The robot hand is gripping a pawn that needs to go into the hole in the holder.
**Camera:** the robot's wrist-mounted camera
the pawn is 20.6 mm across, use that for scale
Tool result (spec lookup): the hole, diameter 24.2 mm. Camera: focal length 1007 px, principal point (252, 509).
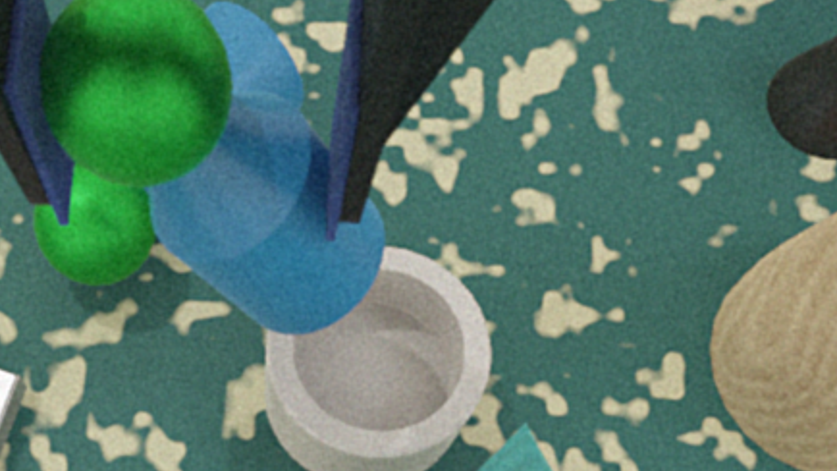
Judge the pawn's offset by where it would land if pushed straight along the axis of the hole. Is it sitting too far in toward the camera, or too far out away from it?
Too far out away from it
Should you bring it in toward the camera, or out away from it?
In toward the camera
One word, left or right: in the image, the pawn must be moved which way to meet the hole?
right
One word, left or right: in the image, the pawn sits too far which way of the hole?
left
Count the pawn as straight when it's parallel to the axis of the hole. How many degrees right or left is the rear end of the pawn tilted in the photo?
30° left.
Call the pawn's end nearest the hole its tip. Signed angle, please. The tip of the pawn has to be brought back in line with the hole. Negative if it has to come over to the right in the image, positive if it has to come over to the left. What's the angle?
30°
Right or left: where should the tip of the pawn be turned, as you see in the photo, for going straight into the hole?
left
